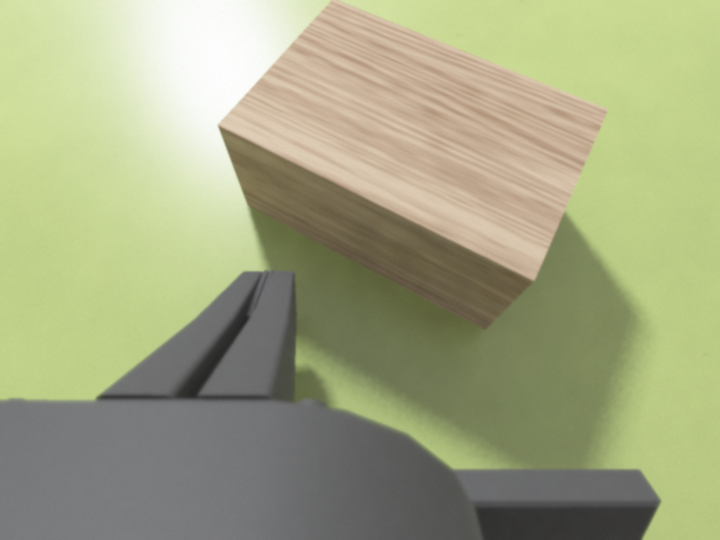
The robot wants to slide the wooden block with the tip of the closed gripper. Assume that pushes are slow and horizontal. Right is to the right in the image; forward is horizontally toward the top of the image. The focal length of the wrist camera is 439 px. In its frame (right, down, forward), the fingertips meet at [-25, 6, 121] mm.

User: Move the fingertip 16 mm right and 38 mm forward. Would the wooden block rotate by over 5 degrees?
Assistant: Yes.
